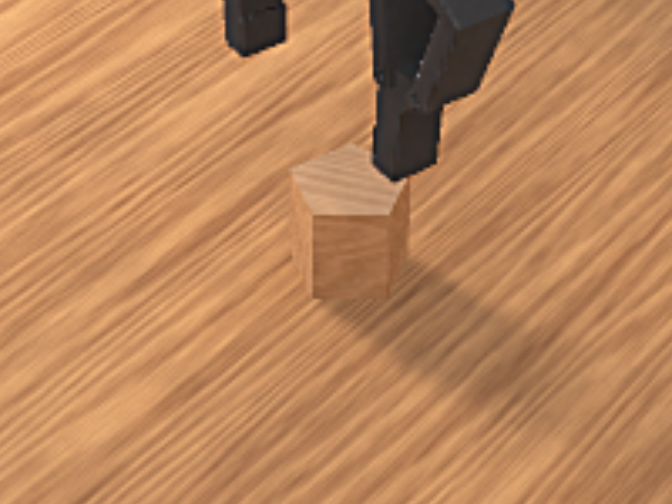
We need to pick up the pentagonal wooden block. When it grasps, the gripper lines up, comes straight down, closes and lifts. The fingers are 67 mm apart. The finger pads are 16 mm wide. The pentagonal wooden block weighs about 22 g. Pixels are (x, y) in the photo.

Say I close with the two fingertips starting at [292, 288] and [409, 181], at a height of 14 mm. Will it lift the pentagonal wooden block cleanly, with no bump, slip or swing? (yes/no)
yes
